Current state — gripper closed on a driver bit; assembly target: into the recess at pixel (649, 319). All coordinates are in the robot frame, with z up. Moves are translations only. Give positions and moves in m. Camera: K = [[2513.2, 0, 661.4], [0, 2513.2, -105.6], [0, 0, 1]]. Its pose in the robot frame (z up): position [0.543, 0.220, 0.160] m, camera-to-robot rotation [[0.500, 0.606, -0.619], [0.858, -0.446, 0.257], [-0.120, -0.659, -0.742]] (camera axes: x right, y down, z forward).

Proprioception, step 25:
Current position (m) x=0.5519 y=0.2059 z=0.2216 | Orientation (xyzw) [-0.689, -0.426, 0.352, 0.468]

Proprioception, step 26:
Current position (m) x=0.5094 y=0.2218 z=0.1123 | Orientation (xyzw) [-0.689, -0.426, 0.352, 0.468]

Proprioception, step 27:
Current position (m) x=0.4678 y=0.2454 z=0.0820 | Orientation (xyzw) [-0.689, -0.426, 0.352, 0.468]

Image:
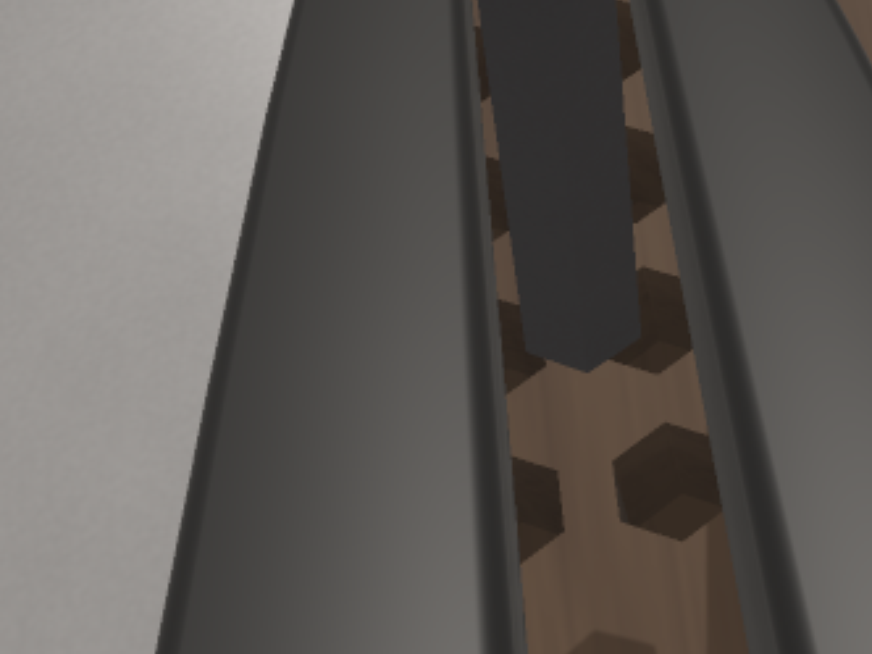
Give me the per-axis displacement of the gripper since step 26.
x=-0.0416 y=0.0236 z=-0.0303
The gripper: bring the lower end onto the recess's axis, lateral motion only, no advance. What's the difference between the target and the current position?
x=-0.0052 y=0.0056 z=0.0000
